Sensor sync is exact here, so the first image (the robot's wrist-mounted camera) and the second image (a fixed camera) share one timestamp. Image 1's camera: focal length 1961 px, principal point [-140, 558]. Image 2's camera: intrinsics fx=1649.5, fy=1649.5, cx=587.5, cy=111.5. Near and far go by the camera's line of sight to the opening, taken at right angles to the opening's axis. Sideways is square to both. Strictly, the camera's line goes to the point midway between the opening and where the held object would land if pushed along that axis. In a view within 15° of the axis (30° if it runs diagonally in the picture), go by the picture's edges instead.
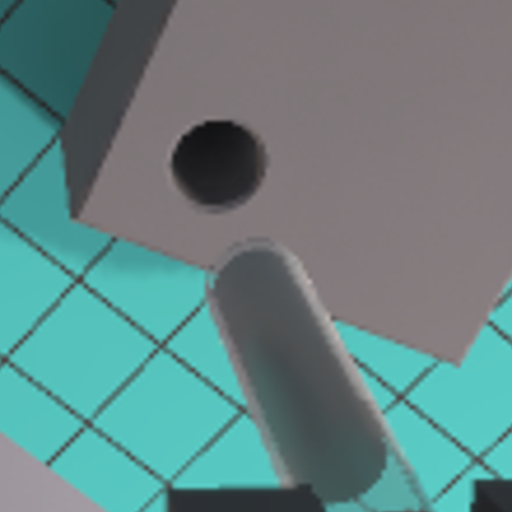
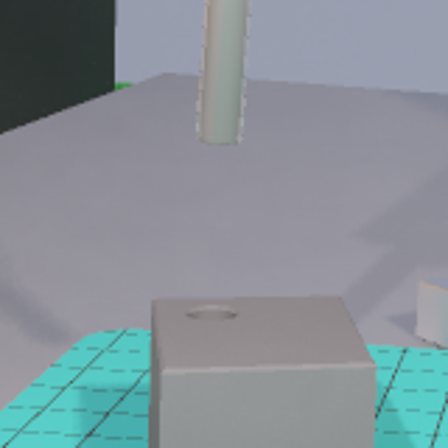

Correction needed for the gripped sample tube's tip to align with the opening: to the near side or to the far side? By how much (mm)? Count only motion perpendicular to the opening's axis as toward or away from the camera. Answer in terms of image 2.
near side, 0.9 mm
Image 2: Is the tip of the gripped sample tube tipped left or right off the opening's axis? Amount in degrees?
left, 2.2°
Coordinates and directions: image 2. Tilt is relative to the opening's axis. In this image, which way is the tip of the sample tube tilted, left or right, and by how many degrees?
Left, 2.2 degrees
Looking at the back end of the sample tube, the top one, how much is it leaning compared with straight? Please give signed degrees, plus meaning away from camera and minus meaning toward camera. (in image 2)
-1.8°
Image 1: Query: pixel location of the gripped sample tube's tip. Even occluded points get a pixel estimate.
[252, 283]
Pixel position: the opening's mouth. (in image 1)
[216, 165]
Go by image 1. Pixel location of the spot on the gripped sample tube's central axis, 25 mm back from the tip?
[293, 369]
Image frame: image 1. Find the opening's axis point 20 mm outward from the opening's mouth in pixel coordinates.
[232, 216]
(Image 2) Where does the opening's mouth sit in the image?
[212, 313]
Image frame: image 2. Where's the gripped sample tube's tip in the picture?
[218, 140]
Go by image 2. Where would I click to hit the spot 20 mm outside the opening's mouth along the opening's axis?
[214, 236]
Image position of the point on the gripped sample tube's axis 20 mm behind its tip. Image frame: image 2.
[224, 62]
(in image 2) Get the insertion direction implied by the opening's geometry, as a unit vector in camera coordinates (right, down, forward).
[-0.06, 0.99, 0.16]
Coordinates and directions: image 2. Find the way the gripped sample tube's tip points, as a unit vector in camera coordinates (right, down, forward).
[-0.11, 0.98, 0.18]
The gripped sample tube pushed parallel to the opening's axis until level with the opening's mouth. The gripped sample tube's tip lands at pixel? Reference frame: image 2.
[214, 312]
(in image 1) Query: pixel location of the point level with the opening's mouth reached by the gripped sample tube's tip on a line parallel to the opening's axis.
[212, 159]
